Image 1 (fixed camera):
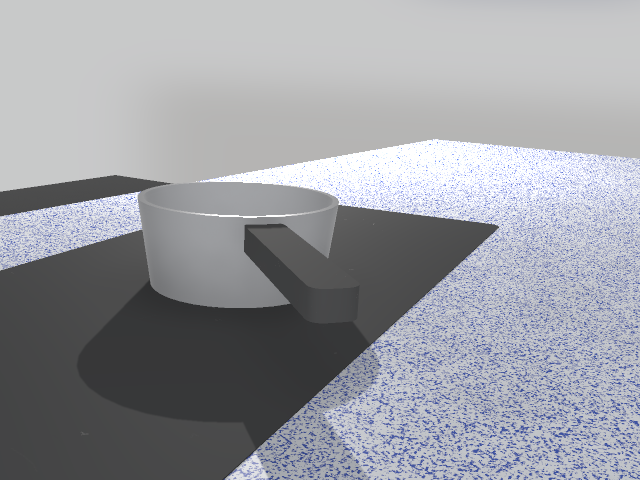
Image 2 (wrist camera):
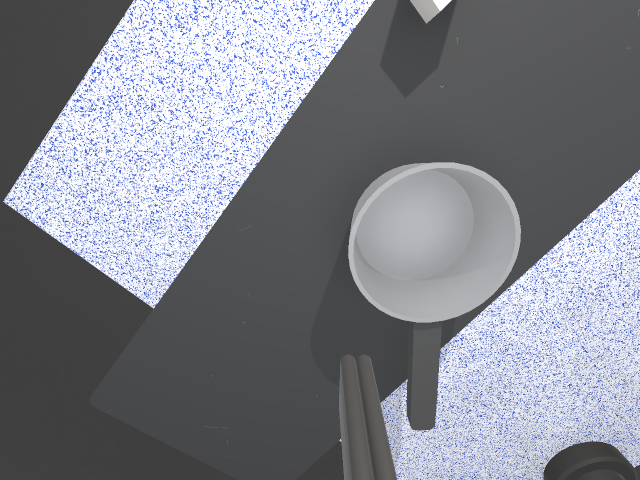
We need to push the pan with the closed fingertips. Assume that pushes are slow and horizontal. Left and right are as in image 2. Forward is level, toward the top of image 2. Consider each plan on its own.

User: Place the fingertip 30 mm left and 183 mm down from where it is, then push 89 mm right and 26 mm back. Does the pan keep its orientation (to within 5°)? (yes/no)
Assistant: yes

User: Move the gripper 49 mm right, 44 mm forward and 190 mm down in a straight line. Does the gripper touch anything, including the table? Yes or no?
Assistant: Yes

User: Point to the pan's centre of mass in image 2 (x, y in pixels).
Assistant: (420, 245)

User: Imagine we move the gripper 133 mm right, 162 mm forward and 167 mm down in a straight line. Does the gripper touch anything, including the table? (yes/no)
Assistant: no

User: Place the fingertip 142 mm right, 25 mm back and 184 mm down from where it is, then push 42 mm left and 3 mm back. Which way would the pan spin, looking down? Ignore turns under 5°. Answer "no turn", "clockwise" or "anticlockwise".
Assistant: no turn

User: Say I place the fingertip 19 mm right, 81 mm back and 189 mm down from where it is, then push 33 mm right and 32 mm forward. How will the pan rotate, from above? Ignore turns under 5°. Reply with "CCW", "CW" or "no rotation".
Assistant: no rotation

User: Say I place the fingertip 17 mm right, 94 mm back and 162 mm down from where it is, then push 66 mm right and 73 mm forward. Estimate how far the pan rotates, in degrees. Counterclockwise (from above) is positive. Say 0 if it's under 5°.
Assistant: 0

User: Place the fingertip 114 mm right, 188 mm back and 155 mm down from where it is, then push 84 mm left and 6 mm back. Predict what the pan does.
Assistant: It slides, and turns clockwise by about 25° (seen from above).

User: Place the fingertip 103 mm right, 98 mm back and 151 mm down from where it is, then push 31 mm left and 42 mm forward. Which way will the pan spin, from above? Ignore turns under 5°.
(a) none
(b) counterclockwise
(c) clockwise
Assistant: c

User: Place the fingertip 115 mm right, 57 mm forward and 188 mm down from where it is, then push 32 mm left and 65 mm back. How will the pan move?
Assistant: It slides along with almost no turn.
